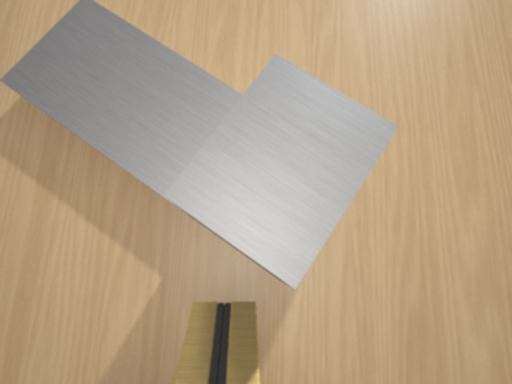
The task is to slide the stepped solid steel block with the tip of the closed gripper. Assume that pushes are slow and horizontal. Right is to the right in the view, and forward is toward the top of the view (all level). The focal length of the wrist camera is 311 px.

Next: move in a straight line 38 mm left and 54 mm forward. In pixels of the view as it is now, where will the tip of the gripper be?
[126, 160]

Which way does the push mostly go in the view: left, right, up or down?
up

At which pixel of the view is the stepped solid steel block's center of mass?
[216, 148]

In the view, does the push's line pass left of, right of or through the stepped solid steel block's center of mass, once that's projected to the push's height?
Left of it

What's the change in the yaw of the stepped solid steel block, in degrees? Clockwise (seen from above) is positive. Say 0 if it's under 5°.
11

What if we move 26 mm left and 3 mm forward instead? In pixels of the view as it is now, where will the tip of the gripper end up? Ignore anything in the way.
[147, 305]

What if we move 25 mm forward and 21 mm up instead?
[220, 232]

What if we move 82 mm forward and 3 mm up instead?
[229, 86]

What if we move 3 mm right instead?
[234, 315]
